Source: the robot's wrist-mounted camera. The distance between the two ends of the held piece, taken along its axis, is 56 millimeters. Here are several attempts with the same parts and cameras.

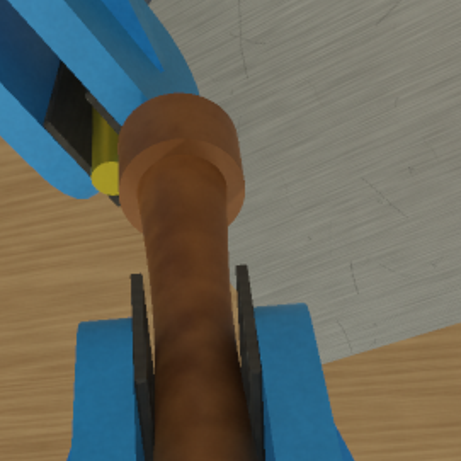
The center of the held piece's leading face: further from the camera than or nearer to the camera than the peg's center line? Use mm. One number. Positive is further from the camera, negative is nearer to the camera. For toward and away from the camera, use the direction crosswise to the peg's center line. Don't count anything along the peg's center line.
-6.6
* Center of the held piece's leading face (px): [178, 145]
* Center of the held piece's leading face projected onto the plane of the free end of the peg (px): [177, 135]

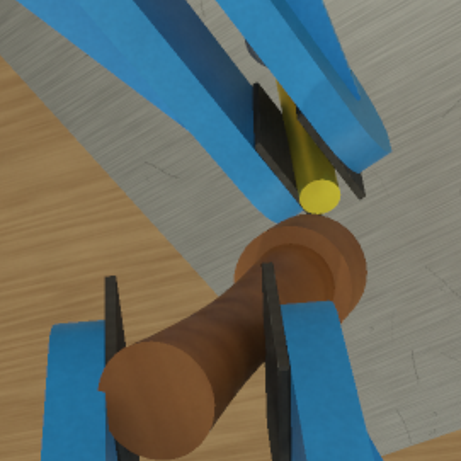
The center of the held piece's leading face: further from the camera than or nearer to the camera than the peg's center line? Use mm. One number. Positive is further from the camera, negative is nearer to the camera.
2.2
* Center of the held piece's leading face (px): [310, 270]
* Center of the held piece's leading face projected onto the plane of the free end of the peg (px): [299, 216]

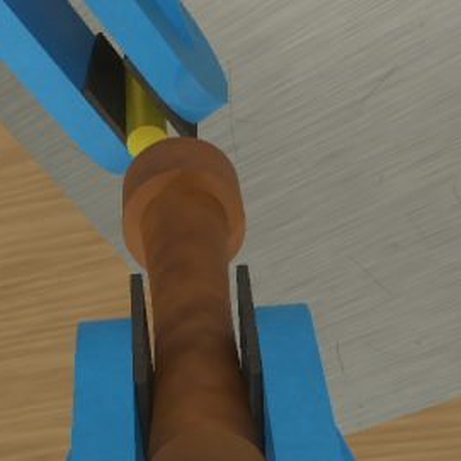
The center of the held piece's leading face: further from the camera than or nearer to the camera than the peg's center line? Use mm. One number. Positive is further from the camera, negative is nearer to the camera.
0.0
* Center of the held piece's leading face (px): [180, 190]
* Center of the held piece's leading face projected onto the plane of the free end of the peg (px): [176, 142]

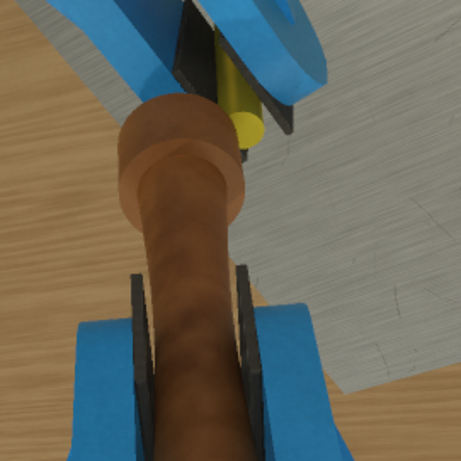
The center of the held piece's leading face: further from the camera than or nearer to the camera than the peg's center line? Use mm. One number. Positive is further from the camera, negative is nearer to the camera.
1.1
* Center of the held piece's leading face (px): [178, 145]
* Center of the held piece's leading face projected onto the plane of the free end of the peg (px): [178, 141]
